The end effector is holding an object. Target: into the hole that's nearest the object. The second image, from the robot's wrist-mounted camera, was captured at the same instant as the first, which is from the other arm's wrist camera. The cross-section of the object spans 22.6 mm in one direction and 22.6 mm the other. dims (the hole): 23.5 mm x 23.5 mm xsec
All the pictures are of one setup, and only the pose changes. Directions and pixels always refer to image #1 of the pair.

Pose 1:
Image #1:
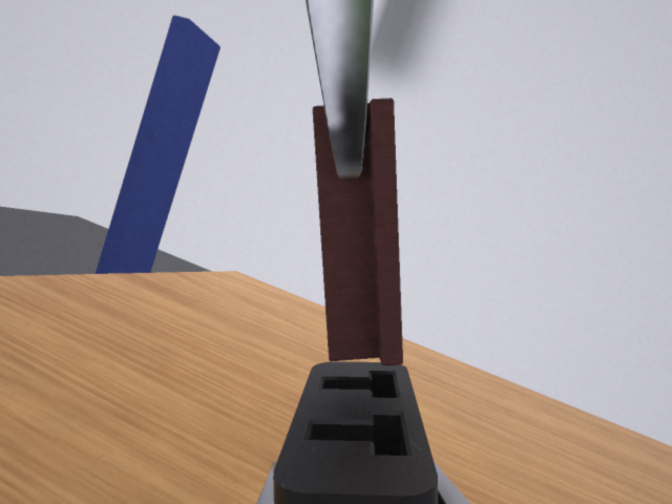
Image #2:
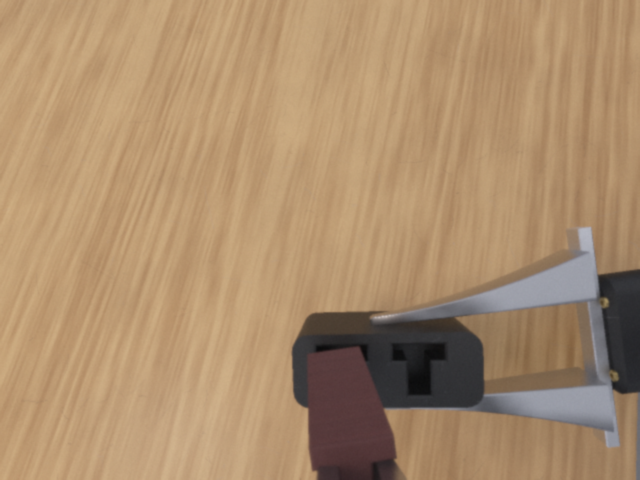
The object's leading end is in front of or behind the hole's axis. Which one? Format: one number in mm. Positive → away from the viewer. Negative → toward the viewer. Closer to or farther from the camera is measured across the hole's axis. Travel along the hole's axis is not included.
2.2
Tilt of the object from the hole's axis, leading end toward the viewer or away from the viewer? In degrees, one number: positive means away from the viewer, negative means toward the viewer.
6

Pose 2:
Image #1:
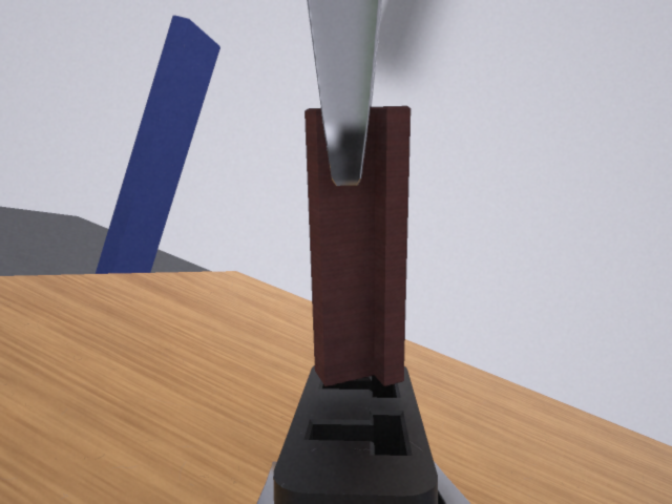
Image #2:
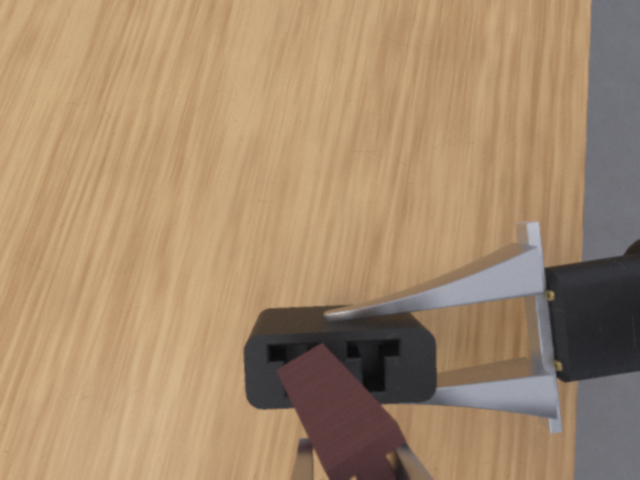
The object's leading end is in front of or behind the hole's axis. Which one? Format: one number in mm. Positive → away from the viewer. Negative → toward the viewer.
-6.4
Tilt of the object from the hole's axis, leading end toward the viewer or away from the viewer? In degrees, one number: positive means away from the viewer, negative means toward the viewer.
13

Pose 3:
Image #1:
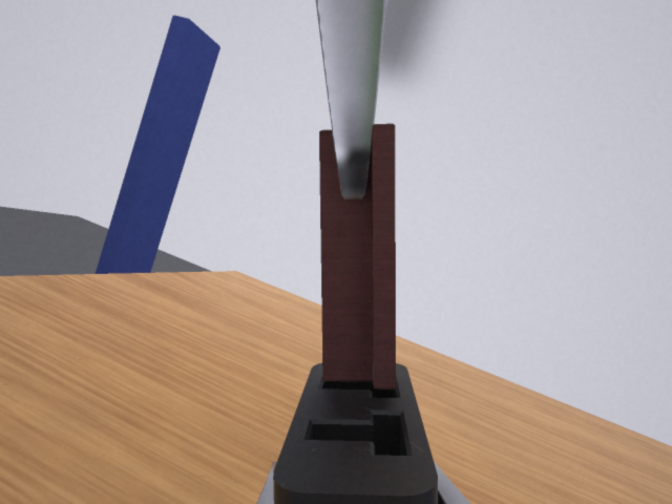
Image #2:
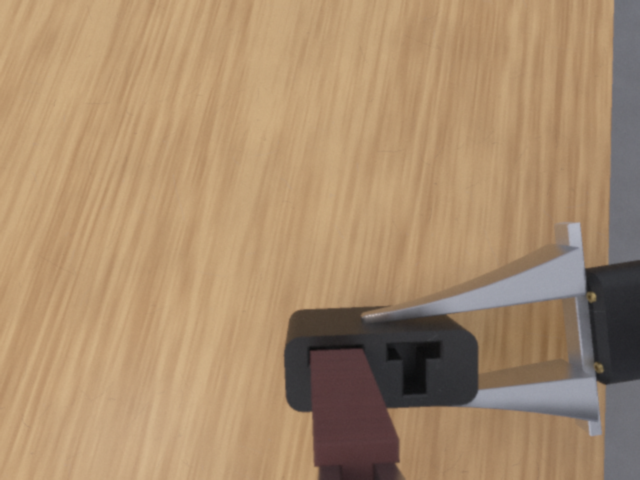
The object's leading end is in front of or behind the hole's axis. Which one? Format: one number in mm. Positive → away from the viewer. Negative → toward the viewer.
0.0
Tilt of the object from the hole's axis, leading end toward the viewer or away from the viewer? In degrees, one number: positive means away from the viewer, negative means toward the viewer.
0
